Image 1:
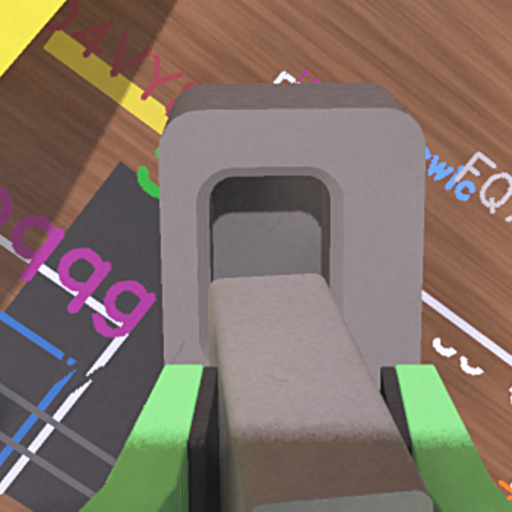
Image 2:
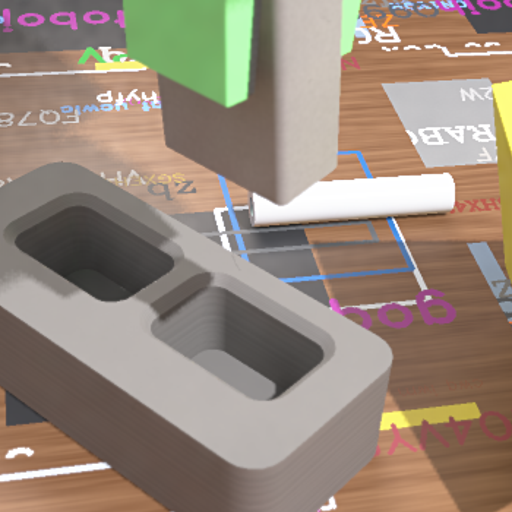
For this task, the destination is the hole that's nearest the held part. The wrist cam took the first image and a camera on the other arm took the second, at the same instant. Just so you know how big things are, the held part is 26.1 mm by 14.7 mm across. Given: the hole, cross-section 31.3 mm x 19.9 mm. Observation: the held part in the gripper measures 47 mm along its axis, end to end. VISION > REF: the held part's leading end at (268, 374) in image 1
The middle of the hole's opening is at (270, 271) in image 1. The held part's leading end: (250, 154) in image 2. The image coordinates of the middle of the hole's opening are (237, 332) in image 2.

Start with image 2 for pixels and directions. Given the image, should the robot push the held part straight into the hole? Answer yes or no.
No. Tilt the held part's tail end 3° to the right and 4° away from the viewer, pivoting on its tip. Then guide it straight in.
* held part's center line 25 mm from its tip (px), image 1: (297, 488)
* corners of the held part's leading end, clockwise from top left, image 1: (207, 278), (326, 272), (325, 464), (211, 473)
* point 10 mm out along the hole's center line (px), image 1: (272, 294)
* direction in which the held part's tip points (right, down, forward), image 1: [-0.15, -0.19, 0.97]
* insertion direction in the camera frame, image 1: [-0.06, -0.19, 0.98]
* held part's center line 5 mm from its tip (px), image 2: (249, 128)
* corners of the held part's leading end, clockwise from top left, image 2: (161, 144), (221, 105), (341, 164), (282, 209)
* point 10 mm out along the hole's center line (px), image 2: (237, 291)
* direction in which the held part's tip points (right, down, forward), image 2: [-0.01, 0.63, 0.77]
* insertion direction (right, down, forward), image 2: [-0.07, 0.68, 0.73]
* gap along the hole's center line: 38.1 mm
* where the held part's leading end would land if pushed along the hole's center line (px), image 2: (245, 329)
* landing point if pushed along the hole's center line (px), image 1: (261, 268)
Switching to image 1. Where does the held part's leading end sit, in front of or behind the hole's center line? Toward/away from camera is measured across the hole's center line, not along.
in front
